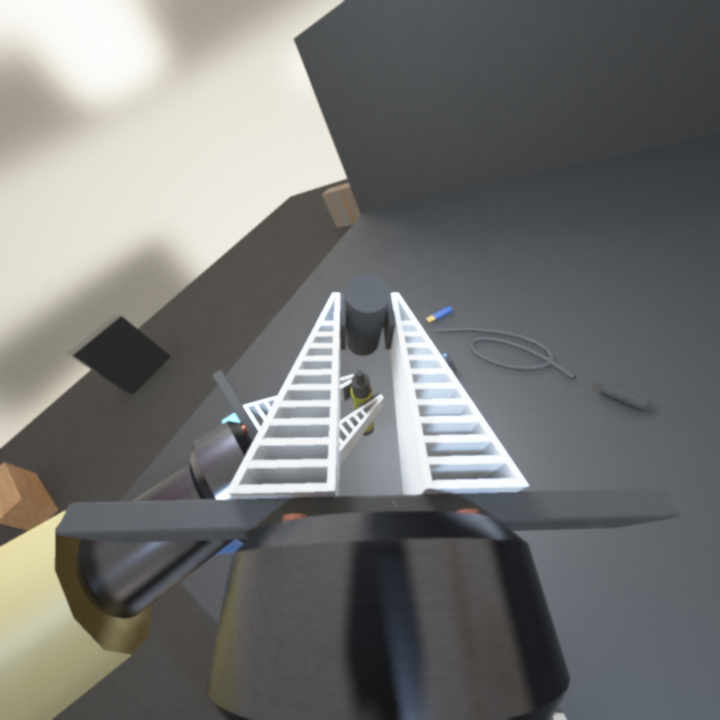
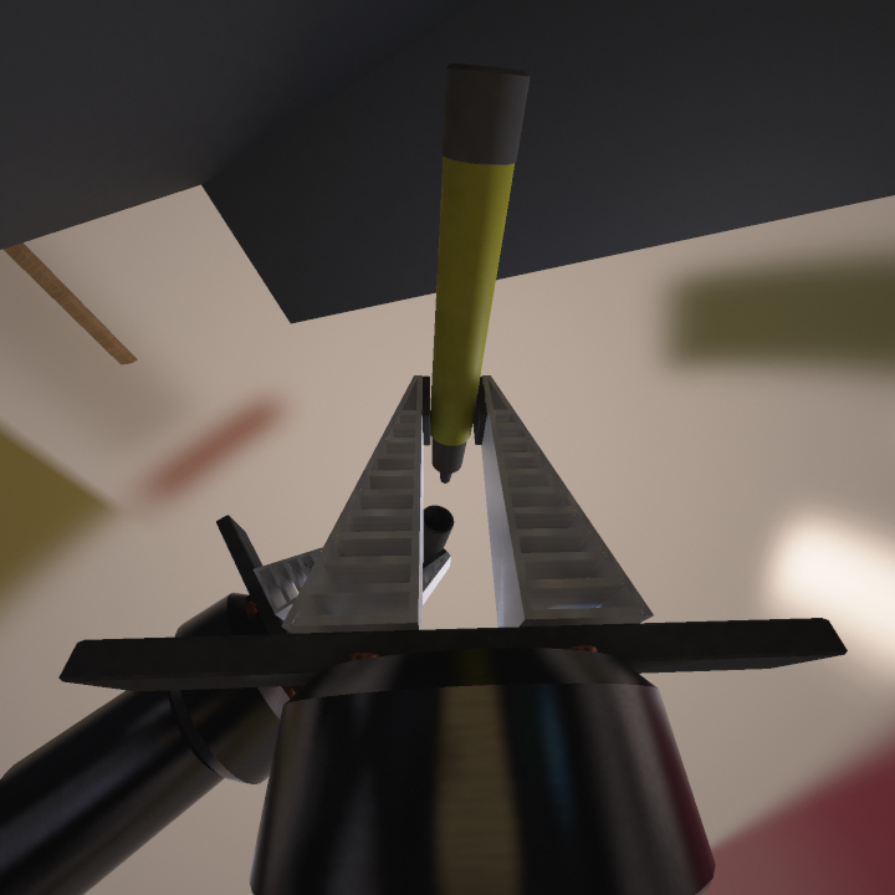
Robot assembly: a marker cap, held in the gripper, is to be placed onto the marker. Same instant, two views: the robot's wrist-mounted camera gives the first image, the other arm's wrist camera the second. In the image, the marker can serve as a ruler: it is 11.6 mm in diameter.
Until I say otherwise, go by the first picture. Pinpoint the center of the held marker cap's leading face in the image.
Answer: [362, 341]
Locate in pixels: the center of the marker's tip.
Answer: [359, 372]
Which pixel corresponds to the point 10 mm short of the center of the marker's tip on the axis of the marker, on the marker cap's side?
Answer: [358, 364]
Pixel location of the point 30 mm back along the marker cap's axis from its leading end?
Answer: [366, 306]
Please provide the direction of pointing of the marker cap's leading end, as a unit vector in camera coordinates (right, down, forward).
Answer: [-0.03, 0.35, 0.94]
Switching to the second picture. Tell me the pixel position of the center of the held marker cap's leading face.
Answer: [437, 518]
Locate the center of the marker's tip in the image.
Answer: [445, 479]
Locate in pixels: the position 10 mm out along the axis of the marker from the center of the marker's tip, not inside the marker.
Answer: [443, 496]
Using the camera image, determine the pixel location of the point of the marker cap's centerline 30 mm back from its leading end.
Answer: [423, 554]
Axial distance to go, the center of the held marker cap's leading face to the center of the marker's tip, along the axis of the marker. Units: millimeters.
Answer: 29.9 mm
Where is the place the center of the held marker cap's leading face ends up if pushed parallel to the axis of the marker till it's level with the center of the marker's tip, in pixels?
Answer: [441, 473]
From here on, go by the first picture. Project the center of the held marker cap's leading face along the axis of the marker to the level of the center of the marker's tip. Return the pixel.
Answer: [365, 371]
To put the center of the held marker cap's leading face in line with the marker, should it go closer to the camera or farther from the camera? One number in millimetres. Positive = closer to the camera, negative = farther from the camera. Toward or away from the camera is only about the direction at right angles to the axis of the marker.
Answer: +0.7
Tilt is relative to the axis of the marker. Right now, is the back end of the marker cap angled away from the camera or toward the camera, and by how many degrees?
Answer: Toward the camera, 9 degrees
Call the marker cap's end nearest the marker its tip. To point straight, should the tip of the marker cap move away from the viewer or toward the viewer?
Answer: toward
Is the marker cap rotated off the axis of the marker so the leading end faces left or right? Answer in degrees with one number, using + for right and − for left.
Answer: -4
